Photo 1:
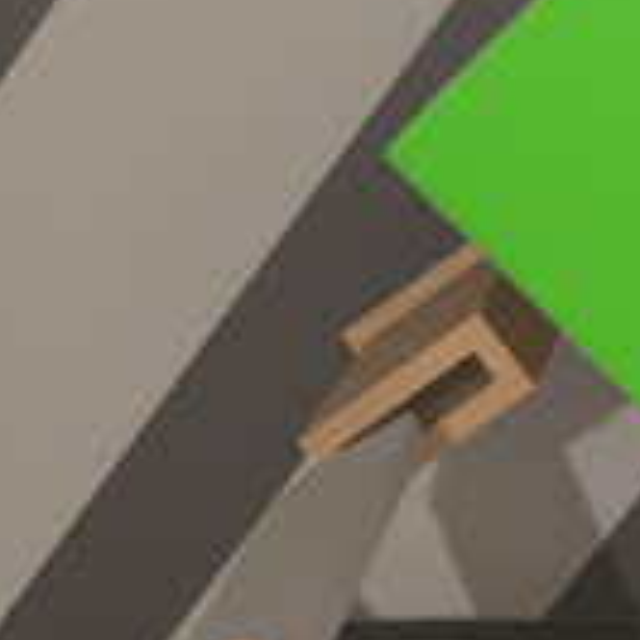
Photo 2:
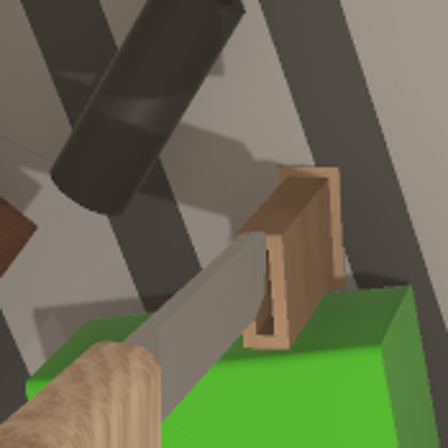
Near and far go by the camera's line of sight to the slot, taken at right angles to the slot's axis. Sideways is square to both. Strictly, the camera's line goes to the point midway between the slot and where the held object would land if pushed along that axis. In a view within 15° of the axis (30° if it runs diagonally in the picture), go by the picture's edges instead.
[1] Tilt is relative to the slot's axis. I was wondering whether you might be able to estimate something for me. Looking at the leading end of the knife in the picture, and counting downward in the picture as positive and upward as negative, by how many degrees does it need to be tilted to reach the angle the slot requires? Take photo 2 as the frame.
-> -1.5°

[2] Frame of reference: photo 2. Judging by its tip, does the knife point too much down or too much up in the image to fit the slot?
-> down

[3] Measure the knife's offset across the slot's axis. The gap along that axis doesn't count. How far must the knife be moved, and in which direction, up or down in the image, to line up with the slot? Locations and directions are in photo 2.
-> 5.6 mm down

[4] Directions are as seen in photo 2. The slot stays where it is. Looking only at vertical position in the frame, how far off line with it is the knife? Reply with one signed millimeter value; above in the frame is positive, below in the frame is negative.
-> +5.6 mm

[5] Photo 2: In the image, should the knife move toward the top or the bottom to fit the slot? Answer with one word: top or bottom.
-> bottom

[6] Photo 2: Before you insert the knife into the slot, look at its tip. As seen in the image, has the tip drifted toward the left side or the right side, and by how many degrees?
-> The right side, 1.7 degrees

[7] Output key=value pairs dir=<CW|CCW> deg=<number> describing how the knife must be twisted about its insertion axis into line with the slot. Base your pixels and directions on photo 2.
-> dir=CCW deg=5.3

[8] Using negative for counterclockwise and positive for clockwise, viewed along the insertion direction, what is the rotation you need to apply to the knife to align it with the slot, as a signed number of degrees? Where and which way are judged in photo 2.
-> -5.3°

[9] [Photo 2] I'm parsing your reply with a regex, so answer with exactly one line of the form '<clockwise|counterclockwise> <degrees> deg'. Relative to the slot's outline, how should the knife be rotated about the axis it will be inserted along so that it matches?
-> counterclockwise 5.3 deg
